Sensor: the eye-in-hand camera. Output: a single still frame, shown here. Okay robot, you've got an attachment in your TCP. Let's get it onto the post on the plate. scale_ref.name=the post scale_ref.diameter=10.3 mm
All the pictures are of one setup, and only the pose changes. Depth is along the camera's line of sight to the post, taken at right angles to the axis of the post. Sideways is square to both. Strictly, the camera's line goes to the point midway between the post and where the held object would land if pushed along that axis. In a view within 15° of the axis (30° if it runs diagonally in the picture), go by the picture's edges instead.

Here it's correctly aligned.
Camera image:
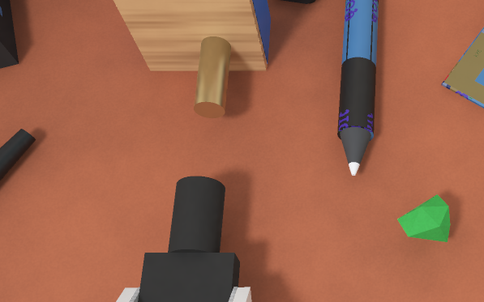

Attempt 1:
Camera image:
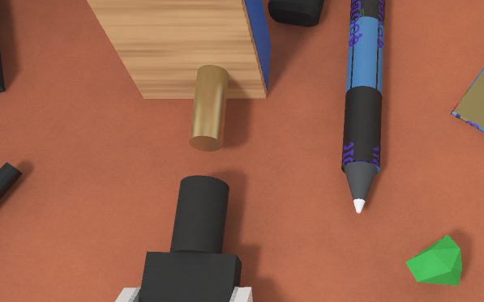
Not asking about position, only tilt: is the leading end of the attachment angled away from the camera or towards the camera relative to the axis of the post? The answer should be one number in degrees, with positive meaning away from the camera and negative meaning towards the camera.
-2

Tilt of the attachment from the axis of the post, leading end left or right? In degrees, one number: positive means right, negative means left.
2

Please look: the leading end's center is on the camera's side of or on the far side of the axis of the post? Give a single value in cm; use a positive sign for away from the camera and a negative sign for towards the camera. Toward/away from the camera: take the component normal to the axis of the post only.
0.50

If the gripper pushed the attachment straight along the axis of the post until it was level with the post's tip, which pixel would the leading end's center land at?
x=208, y=151

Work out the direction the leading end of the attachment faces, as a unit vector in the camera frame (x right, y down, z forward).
[0.03, -0.93, 0.36]

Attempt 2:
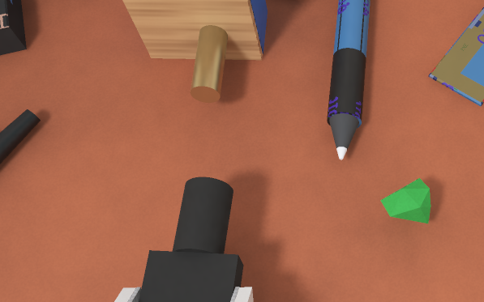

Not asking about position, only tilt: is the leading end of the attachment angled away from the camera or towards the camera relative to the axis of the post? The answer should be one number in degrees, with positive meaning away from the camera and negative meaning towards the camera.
1

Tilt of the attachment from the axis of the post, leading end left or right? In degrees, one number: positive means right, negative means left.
2

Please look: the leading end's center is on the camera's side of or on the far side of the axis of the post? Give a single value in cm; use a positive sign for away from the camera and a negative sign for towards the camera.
-0.74

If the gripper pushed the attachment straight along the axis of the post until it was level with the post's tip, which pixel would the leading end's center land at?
x=222, y=85

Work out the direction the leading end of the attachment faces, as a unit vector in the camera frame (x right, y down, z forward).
[0.05, -0.91, 0.42]

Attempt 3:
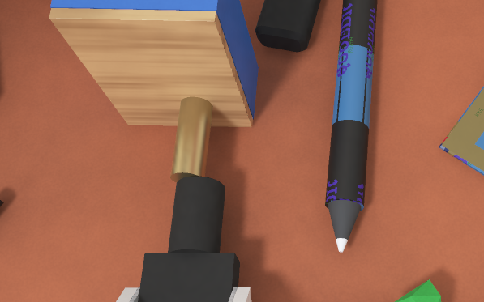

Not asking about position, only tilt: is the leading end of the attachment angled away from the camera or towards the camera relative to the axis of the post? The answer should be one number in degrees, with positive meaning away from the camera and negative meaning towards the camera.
3

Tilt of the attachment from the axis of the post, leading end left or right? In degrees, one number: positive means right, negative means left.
-1

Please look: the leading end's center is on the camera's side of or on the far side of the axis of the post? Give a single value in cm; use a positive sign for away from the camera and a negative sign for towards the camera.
0.29

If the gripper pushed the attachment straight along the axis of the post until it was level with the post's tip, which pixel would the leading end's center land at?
x=201, y=184

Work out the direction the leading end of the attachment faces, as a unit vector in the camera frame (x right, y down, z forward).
[-0.01, -0.92, 0.39]

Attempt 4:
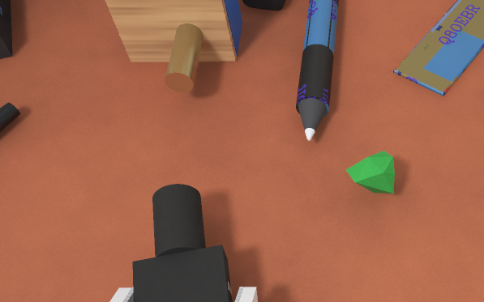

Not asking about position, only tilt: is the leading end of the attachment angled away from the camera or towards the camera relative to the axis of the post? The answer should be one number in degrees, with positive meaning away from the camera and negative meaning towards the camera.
5

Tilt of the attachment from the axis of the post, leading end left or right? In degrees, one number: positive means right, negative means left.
-11

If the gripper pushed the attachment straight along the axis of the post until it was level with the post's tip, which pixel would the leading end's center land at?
x=198, y=83

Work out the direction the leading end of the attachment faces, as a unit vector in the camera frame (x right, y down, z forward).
[-0.22, -0.82, 0.53]

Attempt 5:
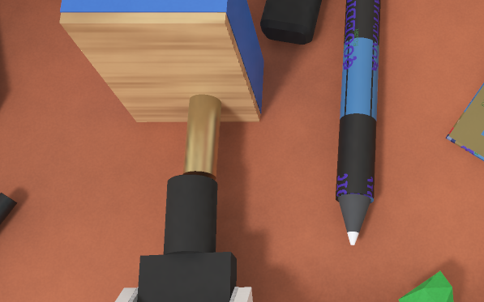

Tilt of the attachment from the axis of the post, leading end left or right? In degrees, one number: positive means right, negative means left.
-2

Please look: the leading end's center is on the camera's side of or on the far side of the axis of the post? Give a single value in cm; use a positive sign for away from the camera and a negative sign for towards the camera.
-0.09

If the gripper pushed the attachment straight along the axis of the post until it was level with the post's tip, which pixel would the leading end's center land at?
x=193, y=175

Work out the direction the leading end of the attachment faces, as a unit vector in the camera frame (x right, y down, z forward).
[-0.05, -0.95, 0.31]

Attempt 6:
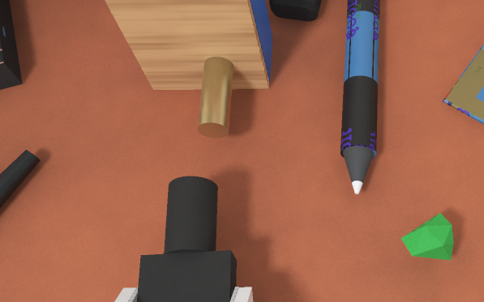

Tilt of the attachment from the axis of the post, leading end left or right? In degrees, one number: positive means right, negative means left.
-3

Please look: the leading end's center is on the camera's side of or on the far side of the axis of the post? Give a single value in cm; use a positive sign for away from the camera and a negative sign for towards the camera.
-0.28

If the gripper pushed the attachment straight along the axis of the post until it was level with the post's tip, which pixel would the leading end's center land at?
x=199, y=124

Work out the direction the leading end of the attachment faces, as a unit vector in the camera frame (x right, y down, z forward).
[-0.06, -0.92, 0.39]

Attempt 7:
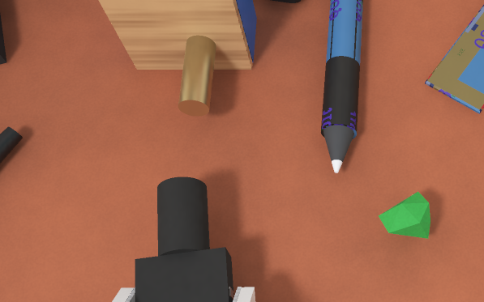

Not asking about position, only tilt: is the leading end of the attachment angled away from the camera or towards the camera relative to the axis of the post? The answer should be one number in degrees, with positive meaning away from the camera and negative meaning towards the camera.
3

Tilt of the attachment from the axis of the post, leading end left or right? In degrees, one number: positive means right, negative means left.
-7

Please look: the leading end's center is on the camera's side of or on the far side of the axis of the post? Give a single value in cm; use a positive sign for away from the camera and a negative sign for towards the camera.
-0.16

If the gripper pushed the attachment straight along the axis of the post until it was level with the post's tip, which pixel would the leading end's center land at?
x=192, y=105

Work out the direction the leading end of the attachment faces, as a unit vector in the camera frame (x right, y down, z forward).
[-0.15, -0.91, 0.39]
